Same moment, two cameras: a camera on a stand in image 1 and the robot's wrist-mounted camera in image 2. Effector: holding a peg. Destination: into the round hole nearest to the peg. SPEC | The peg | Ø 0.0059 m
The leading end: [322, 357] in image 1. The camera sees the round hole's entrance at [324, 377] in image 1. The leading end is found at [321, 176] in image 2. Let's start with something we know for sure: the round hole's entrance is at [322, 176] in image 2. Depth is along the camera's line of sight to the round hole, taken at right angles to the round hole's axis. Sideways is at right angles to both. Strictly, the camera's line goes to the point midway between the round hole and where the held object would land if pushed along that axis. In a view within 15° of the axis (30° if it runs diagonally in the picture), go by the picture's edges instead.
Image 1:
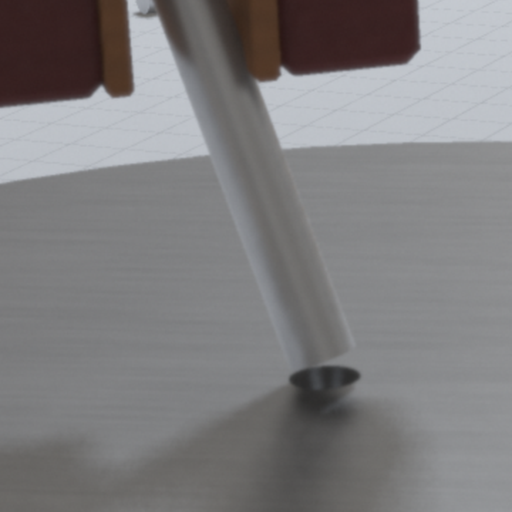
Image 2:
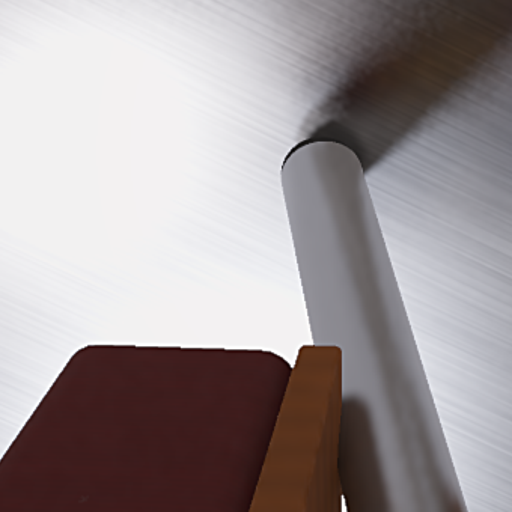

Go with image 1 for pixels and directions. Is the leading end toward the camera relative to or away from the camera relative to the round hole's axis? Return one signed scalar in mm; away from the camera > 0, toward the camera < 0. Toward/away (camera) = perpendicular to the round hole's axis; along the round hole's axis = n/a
-1

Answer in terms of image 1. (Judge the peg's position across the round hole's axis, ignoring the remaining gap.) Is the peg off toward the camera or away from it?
toward

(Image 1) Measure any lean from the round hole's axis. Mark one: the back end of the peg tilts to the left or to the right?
left

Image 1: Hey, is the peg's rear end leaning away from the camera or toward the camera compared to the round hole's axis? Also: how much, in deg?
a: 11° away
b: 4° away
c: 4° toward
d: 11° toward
a
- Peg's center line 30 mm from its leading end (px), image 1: [197, 22]
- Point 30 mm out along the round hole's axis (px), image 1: [303, 31]
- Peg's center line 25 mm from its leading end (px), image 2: [383, 422]
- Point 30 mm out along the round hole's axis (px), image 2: [248, 374]
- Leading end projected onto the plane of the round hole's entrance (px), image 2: [325, 167]
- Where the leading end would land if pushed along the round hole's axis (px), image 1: [324, 380]
